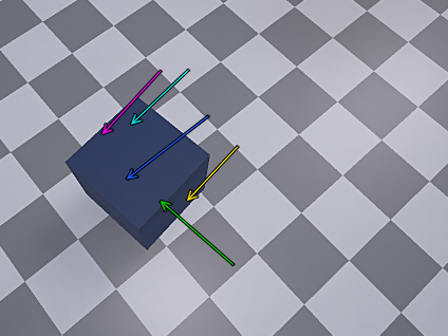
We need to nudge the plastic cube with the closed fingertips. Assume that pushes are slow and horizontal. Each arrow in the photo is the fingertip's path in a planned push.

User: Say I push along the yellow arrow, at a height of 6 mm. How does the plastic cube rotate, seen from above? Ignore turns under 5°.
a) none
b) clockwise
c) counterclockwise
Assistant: b
